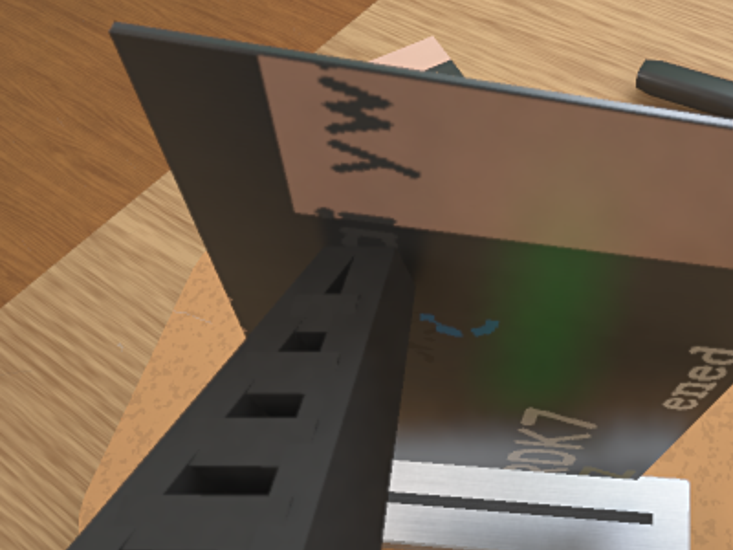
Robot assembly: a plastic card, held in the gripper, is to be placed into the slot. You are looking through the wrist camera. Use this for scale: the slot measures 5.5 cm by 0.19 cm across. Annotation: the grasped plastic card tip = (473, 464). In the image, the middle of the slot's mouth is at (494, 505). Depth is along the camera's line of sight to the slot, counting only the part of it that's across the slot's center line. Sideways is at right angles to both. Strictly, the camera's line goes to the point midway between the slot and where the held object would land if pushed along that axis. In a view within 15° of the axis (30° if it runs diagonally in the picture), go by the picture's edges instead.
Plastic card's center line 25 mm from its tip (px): (486, 412)
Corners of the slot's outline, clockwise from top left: (344, 487), (650, 512), (650, 524), (341, 498)
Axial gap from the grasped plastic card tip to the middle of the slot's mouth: 15 mm
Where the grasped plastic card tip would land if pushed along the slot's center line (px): (486, 491)
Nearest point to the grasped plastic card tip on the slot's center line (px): (482, 479)
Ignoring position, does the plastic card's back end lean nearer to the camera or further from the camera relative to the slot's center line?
Nearer
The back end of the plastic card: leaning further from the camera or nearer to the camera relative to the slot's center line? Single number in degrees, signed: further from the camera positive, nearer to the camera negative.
-9
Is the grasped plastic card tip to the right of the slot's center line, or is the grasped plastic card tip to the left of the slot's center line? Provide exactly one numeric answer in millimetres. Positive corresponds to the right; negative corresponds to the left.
0
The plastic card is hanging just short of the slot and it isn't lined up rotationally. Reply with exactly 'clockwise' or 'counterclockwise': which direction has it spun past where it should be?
counterclockwise
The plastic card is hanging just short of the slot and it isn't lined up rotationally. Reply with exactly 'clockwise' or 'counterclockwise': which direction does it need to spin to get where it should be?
clockwise
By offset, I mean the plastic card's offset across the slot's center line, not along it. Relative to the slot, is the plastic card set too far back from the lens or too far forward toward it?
Too far back from the lens, 3 mm.
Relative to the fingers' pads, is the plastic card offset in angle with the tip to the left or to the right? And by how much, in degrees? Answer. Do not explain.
Left, 14°
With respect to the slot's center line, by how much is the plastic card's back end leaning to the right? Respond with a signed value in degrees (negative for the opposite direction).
+10
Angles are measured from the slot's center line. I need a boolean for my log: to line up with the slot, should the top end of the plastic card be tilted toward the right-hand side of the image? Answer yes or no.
no
